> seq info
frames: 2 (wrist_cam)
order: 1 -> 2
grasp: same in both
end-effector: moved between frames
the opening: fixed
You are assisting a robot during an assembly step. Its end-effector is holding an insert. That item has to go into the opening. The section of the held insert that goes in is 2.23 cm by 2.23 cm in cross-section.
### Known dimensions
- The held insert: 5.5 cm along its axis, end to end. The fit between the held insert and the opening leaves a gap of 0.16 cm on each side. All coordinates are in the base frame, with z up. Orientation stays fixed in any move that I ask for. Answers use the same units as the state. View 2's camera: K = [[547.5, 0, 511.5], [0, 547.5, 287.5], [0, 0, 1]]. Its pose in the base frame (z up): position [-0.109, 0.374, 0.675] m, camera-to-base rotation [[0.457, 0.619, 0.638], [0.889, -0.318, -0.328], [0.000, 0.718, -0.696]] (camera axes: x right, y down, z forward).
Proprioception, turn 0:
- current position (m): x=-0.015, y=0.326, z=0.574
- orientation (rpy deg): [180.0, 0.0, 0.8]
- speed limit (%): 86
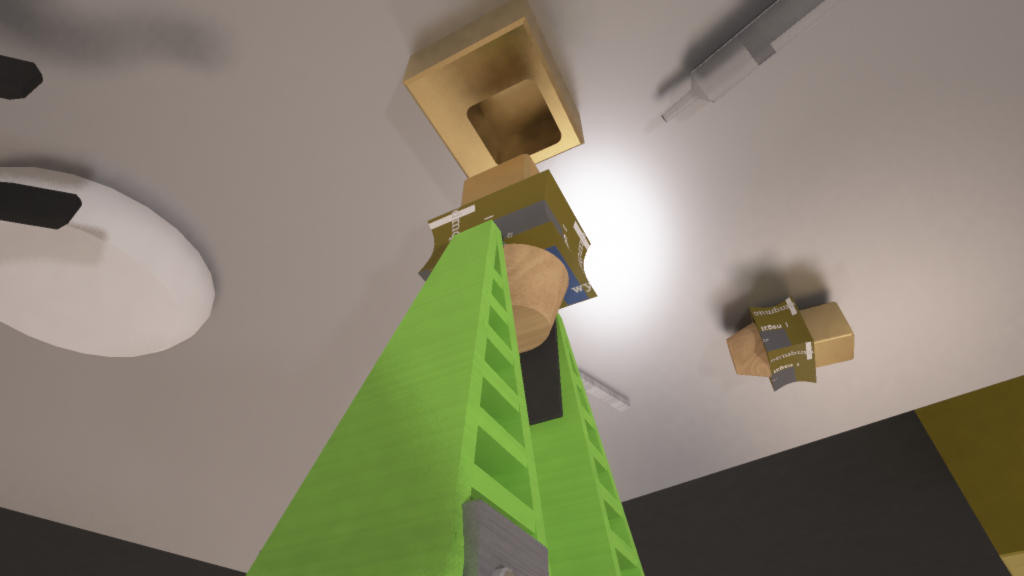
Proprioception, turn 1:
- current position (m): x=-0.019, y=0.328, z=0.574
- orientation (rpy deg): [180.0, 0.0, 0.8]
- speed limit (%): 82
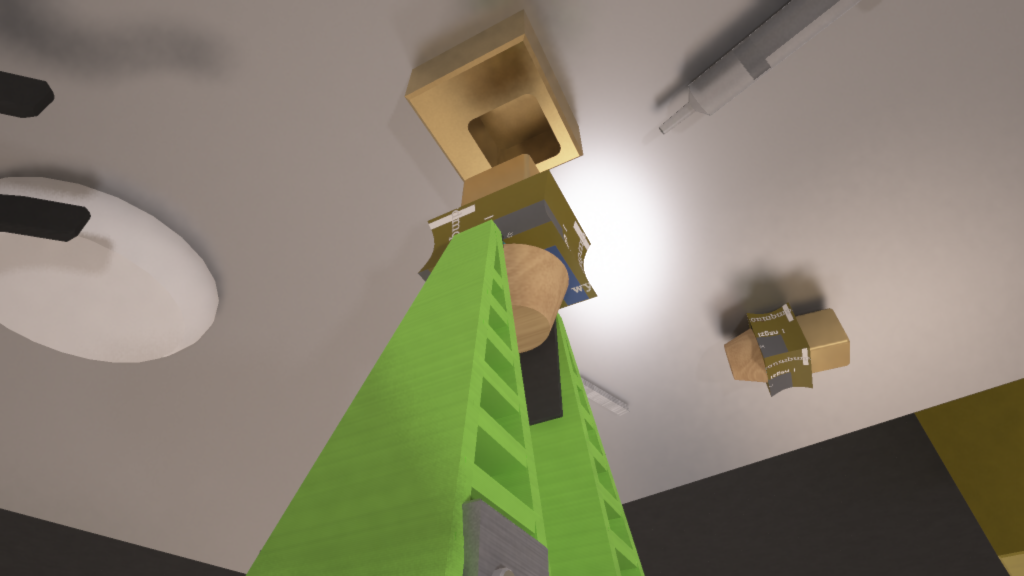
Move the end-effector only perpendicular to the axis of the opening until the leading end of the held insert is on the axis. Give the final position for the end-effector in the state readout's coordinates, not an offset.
x=-0.020, y=0.330, z=0.574

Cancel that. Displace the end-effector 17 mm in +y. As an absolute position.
x=-0.019, y=0.345, z=0.574

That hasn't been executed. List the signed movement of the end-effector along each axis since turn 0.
x=-0.004, y=0.002, z=0.000

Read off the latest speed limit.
82%
